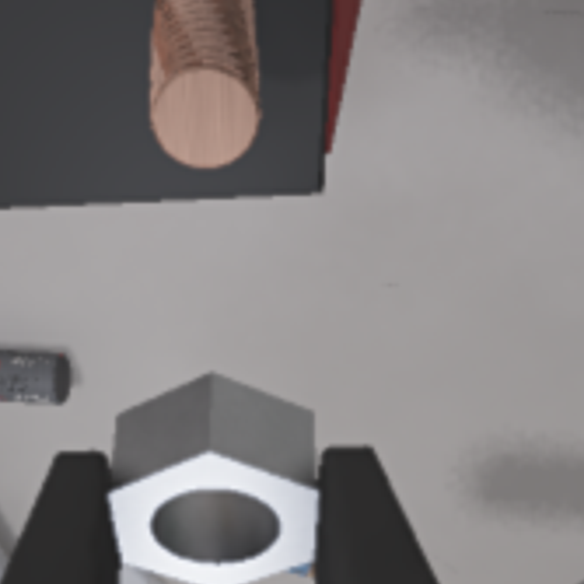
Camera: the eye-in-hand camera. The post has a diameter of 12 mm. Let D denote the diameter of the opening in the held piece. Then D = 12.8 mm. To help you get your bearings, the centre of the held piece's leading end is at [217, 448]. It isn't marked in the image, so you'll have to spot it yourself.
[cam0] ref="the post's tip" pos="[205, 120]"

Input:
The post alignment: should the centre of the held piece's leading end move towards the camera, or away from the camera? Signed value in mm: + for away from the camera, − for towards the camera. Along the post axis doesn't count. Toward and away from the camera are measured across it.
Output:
-15.9

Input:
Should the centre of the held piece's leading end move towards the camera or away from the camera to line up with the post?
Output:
Towards

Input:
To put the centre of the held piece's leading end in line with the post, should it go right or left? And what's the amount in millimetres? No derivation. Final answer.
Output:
Left, 0.5 mm

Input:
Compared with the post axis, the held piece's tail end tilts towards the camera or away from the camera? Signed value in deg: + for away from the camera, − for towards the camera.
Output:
0

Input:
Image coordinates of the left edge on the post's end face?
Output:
[151, 121]

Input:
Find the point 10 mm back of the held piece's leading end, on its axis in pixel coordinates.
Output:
[215, 527]

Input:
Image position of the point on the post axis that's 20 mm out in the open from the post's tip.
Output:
[207, 241]

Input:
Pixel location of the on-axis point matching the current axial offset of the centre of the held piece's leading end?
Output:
[209, 329]

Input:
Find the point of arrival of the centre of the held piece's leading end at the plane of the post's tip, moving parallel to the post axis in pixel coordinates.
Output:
[212, 245]

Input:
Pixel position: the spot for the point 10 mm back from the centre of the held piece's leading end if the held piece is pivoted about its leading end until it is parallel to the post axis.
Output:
[219, 527]

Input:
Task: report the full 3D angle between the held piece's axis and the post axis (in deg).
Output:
2°
